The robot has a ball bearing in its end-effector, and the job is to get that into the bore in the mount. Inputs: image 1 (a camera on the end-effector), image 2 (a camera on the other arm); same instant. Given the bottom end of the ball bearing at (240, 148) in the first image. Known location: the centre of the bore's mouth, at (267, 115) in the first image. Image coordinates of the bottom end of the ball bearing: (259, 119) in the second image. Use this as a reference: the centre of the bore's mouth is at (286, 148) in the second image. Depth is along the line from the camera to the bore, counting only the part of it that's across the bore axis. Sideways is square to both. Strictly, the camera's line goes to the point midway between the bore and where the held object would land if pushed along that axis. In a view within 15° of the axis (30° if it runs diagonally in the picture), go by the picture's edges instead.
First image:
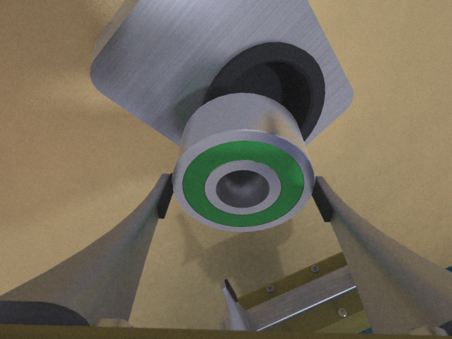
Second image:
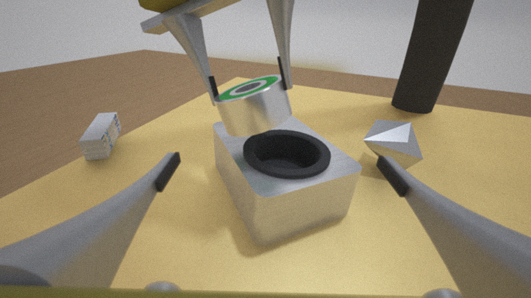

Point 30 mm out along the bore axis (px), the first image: (304, 151)
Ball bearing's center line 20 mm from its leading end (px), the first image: (242, 185)
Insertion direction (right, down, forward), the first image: [-0.32, -0.58, 0.75]
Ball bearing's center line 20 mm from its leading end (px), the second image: (248, 90)
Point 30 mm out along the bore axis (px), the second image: (291, 106)
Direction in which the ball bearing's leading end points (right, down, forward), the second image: [0.30, 0.84, 0.44]
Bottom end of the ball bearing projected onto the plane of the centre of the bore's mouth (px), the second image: (258, 144)
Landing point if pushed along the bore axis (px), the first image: (225, 126)
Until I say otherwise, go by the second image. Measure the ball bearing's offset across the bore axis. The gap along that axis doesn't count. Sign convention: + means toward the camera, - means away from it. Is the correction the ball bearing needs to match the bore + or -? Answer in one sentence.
The correction is +.
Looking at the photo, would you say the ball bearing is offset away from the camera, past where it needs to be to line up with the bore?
Yes
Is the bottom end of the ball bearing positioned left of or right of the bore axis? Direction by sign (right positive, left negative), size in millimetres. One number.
-19.7
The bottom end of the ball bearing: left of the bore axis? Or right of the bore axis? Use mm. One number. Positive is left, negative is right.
19.7
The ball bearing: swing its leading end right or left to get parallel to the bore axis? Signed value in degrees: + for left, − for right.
20
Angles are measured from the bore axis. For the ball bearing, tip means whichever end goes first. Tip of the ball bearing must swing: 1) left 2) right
1
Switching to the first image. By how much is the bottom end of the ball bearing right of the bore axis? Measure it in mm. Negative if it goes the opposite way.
-16.6
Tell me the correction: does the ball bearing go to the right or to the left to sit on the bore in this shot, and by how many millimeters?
To the right, 16.6 millimeters
